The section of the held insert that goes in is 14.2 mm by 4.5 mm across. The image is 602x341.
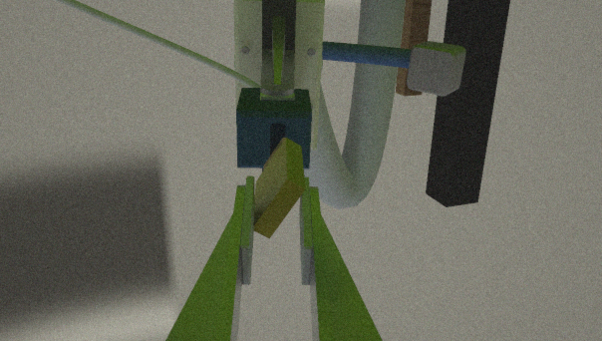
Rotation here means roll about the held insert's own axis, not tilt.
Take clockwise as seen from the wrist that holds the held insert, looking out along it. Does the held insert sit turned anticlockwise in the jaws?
no
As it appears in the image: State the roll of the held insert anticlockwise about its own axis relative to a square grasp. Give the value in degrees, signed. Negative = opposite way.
-31
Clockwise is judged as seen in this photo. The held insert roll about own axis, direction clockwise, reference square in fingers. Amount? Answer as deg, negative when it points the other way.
31
